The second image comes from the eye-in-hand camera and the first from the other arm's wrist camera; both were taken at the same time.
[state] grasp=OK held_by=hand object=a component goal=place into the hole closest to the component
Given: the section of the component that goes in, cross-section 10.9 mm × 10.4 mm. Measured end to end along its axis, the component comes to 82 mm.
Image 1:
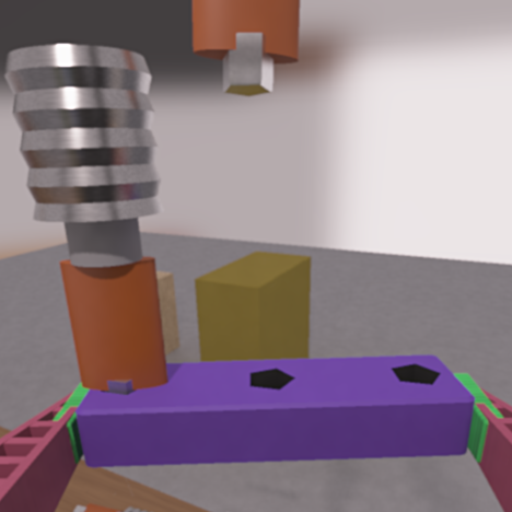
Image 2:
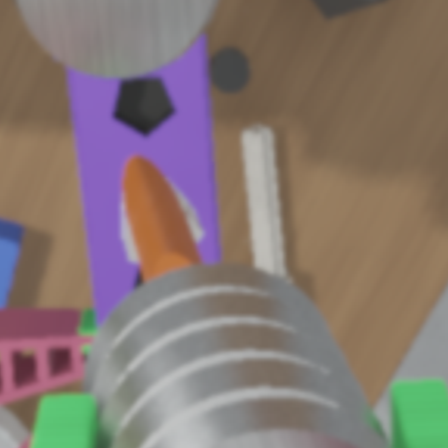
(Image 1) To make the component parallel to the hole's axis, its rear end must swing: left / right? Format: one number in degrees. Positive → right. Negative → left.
-2
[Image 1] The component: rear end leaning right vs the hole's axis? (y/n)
yes
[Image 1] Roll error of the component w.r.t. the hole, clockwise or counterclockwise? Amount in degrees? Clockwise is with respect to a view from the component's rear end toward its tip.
14 degrees counterclockwise
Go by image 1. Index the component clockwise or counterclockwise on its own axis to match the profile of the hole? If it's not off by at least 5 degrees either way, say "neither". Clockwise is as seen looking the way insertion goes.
clockwise
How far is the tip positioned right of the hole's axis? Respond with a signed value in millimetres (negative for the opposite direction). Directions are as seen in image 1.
-4
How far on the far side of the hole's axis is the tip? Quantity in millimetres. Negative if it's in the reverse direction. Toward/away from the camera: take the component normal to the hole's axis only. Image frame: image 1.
2
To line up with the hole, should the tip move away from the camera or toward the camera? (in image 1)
toward
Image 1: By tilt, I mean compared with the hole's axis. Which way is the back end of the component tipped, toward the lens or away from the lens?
Away from the lens
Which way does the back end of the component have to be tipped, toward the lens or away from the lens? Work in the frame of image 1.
Toward the lens
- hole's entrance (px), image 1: [270, 378]
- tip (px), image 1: [247, 90]
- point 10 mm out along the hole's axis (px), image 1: [269, 344]
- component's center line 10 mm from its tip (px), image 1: [247, 38]
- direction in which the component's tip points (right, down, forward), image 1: [-0.01, 0.97, 0.24]
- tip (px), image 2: [153, 210]
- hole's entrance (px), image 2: [143, 104]
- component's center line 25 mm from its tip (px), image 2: [178, 283]
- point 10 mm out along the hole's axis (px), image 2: [143, 119]
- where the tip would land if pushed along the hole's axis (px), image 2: [152, 85]
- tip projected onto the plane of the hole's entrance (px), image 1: [256, 375]
